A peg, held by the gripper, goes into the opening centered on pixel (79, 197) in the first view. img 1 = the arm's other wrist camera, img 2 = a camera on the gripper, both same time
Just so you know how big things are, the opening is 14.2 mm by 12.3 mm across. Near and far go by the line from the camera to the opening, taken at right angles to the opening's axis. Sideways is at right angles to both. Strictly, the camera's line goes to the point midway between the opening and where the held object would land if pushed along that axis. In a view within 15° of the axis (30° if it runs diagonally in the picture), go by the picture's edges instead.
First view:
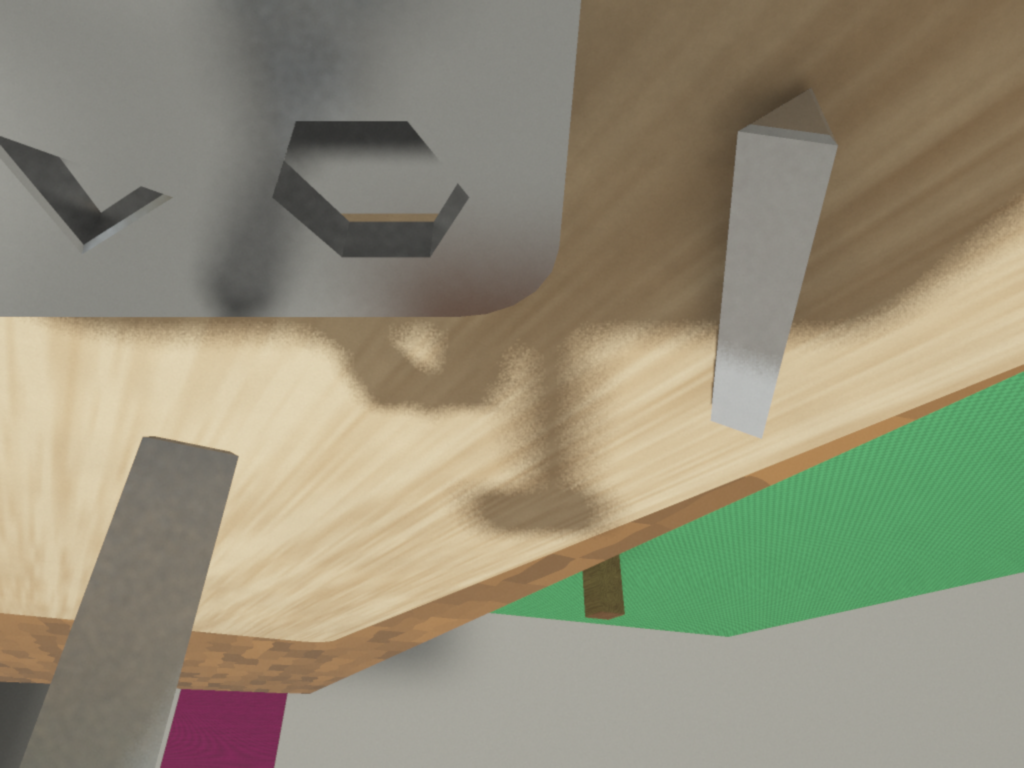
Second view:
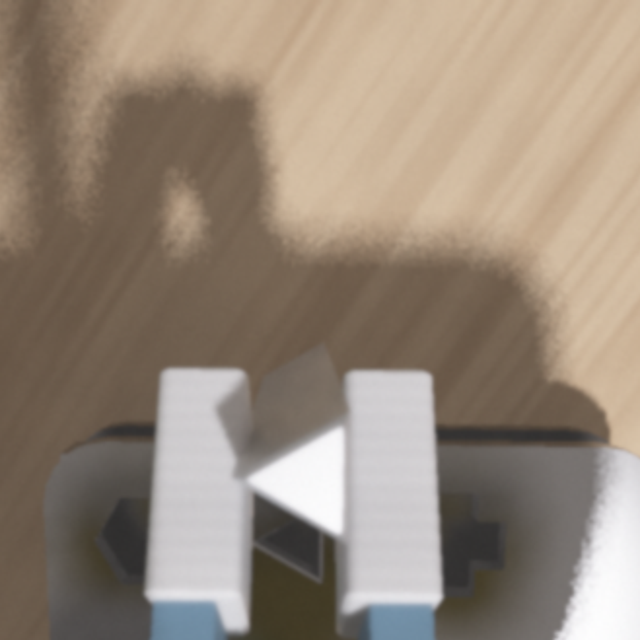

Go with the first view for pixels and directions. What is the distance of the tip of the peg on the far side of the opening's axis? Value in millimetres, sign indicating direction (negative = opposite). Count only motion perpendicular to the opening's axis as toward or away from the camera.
26.7

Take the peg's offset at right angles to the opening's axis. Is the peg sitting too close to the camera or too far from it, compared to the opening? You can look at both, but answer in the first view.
Too far

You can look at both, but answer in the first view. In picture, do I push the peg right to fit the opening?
No

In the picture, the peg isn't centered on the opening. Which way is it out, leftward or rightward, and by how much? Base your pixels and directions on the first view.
Rightward, 19.6 mm

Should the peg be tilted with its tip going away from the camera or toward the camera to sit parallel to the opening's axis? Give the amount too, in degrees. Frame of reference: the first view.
0 degrees
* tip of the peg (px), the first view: (191, 451)
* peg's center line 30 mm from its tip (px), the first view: (110, 704)
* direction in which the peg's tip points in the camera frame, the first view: [0.00, -0.84, 0.54]
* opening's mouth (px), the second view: (298, 543)
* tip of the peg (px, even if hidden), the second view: (303, 376)
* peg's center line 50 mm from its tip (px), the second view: (306, 424)
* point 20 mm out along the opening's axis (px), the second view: (298, 578)
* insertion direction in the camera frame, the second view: [0.01, -0.21, 0.98]
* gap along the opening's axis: 12.0 mm
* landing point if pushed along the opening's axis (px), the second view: (302, 368)
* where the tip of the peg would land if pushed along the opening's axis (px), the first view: (214, 376)
